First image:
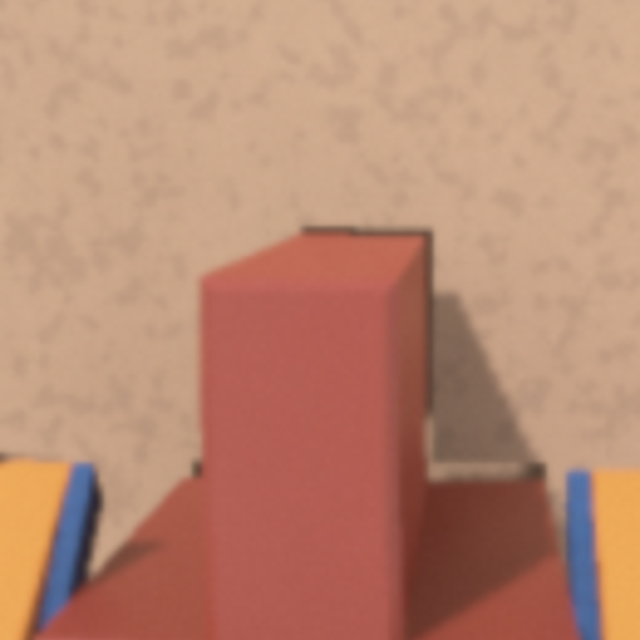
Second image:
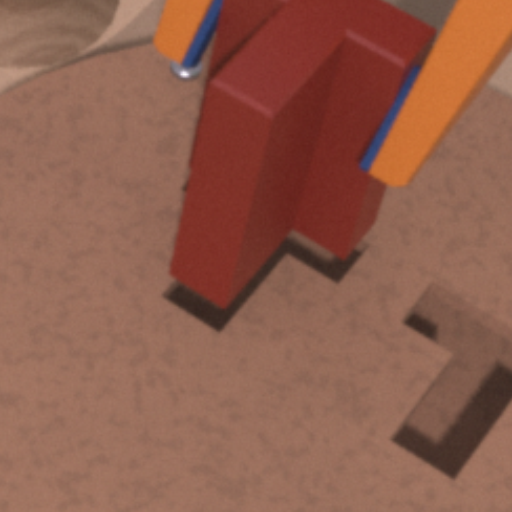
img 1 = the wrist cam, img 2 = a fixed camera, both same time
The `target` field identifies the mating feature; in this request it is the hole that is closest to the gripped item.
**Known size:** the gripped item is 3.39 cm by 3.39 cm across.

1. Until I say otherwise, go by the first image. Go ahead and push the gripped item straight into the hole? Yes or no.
Yes. It's lined up and straight, so guide it straight in.
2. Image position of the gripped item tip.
(362, 416)
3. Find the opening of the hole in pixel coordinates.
(367, 406)
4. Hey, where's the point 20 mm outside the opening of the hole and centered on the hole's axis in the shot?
(351, 442)
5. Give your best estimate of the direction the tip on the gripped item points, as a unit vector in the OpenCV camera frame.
[-0.03, 0.03, 1.00]
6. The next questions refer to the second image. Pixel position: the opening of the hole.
(241, 254)
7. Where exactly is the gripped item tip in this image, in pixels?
(246, 235)
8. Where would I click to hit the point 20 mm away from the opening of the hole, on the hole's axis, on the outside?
(258, 188)
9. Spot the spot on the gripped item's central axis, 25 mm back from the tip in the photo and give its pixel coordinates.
(268, 149)
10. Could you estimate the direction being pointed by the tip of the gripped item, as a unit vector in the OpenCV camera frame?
[-0.02, 0.64, 0.77]
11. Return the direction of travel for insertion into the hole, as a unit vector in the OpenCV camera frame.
[-0.02, 0.64, 0.77]
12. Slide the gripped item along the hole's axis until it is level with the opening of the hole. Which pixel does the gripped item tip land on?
(241, 254)
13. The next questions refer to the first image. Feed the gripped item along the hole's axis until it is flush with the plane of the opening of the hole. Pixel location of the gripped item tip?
(367, 406)
